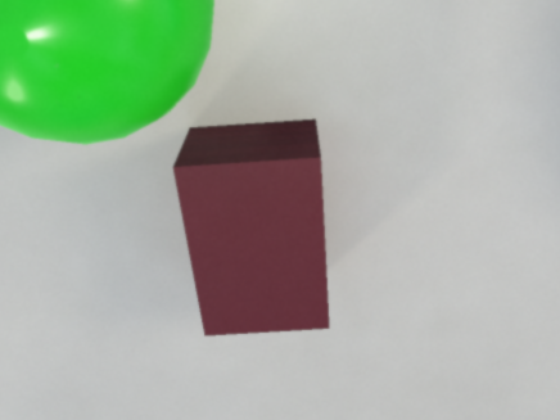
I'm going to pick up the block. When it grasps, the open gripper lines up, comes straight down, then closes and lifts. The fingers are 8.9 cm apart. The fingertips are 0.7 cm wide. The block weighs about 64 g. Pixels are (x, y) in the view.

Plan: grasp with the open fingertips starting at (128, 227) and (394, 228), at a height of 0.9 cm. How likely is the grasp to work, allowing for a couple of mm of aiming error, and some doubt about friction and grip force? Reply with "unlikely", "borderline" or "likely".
likely
